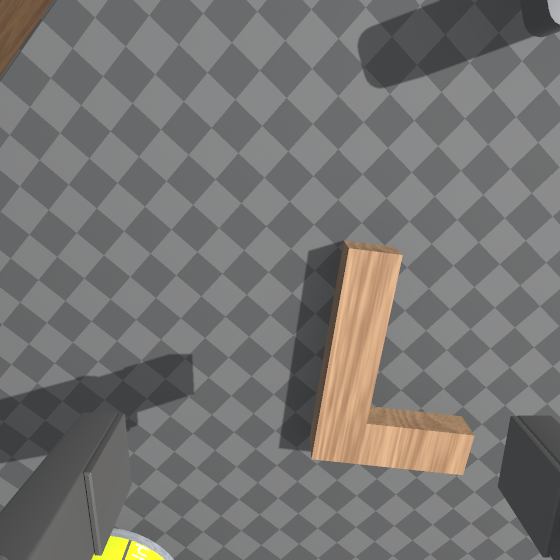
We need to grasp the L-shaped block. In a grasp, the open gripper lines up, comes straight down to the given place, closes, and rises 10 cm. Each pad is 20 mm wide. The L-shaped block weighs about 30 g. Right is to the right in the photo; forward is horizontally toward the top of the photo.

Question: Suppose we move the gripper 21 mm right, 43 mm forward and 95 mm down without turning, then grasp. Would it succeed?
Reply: No.

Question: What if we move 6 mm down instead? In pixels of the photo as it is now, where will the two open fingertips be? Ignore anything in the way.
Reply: (136, 434) and (492, 436)

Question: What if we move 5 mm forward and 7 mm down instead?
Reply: (136, 412) and (492, 415)

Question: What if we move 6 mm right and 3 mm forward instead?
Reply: (151, 436) and (528, 439)

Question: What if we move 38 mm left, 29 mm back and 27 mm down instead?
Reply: (45, 472) and (328, 474)

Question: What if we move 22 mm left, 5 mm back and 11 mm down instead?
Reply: (59, 441) and (397, 443)
